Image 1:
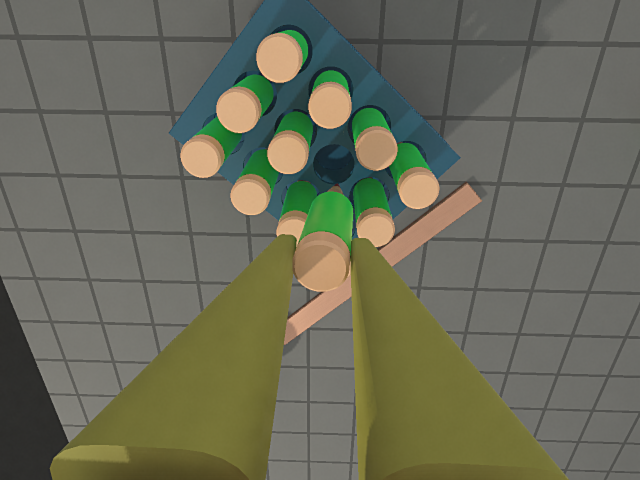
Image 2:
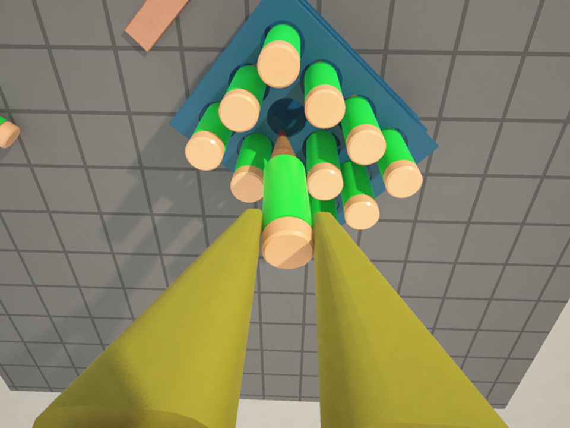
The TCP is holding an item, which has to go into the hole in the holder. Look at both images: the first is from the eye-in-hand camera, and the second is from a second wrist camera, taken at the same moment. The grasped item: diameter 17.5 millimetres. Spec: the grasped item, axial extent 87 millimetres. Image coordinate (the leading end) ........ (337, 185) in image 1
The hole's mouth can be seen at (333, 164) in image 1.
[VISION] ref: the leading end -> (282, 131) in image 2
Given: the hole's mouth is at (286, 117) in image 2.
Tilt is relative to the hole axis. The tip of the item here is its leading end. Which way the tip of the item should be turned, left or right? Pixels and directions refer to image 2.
It should be turned to the right.
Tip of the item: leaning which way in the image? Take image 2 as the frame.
Left
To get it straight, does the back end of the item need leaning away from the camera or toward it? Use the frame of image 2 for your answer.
Toward the camera
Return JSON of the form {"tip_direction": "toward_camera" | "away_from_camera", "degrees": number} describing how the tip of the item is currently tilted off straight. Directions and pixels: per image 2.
{"tip_direction": "toward_camera", "degrees": 4}
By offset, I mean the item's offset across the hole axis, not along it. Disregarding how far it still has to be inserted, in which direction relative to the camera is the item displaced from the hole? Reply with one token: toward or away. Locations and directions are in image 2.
toward
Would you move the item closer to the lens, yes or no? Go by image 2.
No
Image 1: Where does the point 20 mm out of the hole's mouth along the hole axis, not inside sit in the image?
(333, 177)
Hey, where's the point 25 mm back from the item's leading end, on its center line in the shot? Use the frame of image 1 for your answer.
(333, 201)
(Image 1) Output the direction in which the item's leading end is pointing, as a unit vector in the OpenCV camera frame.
[0.10, -0.41, 0.91]
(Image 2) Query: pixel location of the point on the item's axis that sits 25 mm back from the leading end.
(283, 157)
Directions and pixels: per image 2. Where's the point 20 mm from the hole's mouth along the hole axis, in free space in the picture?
(285, 132)
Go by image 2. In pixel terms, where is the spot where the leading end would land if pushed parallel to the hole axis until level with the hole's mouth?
(283, 113)
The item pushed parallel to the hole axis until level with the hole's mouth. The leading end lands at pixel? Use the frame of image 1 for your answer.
(336, 168)
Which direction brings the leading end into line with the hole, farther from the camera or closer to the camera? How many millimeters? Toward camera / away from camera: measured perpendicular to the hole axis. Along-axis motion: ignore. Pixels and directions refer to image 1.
2 mm closer
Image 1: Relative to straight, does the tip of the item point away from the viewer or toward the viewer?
away
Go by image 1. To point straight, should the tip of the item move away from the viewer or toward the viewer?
toward
